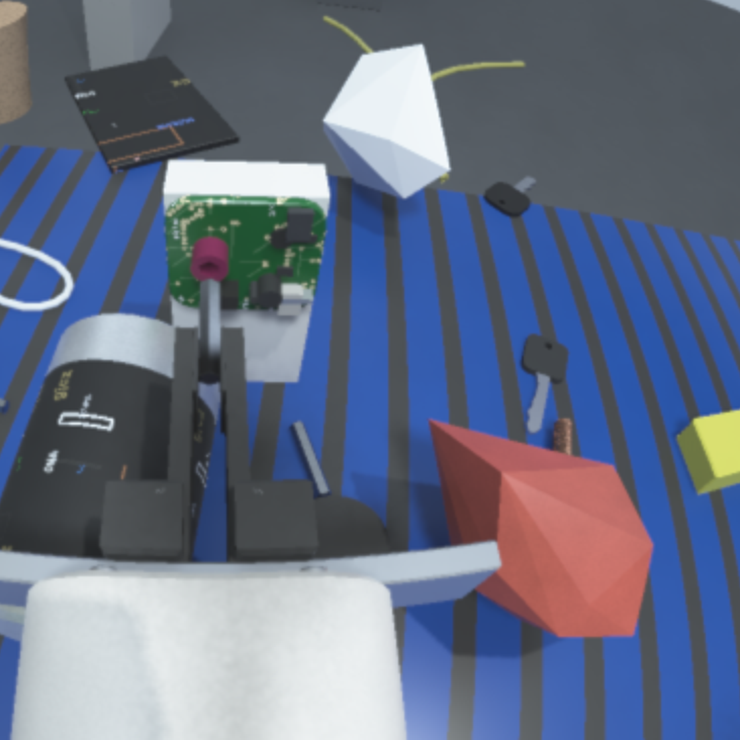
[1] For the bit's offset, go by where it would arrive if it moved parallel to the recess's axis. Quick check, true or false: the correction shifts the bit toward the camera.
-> False

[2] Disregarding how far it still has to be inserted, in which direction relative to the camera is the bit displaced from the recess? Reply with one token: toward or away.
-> toward

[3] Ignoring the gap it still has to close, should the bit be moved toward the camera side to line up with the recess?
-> No

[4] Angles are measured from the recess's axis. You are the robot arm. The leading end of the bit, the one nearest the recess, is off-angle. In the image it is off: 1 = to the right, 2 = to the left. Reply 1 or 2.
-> 2

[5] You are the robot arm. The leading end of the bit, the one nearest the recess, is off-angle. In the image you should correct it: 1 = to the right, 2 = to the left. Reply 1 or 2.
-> 1

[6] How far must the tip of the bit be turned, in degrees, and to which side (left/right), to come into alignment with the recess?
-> 2 degrees, right
